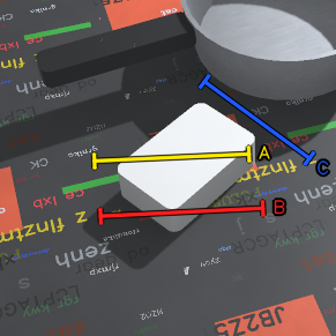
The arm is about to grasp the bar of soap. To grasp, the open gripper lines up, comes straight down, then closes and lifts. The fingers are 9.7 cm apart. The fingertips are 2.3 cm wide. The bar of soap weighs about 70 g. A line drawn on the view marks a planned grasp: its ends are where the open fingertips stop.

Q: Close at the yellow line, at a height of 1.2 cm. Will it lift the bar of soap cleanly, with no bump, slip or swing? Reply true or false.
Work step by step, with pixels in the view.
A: Open fingertips: [94, 161] and [248, 153]
Way in: a finger hits the bar of soap at [249, 131].
Answer: false
